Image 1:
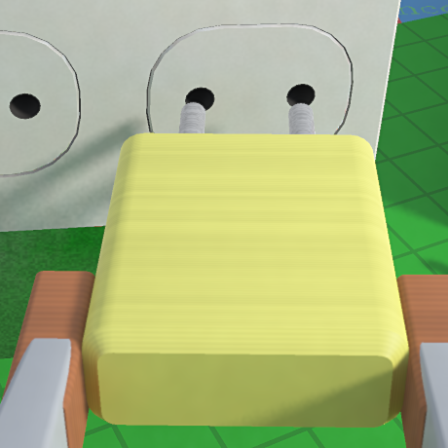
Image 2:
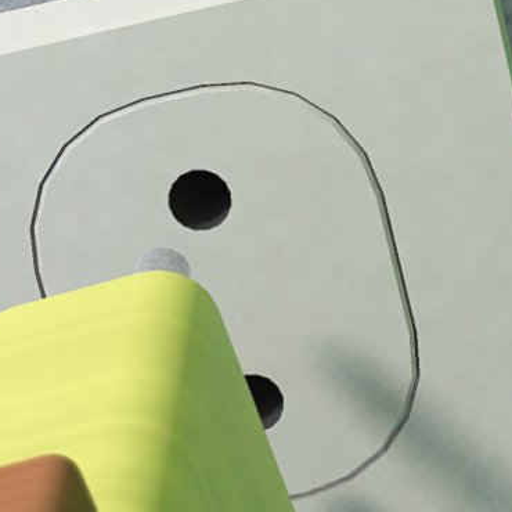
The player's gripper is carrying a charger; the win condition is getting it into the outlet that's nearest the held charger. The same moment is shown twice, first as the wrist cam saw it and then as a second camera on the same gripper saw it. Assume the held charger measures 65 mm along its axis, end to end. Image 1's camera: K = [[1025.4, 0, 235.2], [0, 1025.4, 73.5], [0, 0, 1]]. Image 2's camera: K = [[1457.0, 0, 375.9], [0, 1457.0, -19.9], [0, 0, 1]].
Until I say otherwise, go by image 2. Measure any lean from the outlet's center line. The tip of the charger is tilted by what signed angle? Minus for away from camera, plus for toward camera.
+10°
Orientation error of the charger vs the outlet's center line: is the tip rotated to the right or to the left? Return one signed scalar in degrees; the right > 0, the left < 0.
-4
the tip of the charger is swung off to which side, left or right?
left
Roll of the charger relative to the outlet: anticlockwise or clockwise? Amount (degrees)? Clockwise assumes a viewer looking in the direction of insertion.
Anticlockwise, 3°
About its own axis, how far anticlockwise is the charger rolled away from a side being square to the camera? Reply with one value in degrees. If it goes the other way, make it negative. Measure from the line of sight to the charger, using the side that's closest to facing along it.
26
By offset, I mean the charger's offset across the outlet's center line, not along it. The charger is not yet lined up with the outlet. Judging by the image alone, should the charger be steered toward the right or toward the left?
Toward the right
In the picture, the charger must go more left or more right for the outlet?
More right
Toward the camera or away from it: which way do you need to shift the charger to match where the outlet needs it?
Toward
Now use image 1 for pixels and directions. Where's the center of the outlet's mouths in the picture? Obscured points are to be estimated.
(250, 98)
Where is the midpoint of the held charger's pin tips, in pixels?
(247, 111)
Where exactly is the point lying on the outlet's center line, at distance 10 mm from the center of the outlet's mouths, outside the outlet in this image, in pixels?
(260, 128)
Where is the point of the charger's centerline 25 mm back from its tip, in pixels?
(246, 196)
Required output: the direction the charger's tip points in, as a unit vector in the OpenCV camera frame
[0.01, -0.50, 0.87]
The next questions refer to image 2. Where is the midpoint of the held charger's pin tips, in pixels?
(201, 366)
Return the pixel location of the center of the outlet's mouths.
(226, 303)
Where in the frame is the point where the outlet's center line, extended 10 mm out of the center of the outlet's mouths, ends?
(214, 349)
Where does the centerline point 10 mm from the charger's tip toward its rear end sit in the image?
(189, 442)
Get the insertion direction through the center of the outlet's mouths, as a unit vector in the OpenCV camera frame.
[0.00, -0.16, 0.99]
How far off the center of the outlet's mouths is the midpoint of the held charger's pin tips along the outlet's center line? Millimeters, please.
7.4 mm
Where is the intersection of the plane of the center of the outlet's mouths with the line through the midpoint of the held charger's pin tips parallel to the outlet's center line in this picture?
(211, 330)
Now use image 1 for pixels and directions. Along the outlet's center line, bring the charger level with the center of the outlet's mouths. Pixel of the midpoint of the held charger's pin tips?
(240, 89)
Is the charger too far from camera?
No
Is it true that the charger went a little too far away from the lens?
No
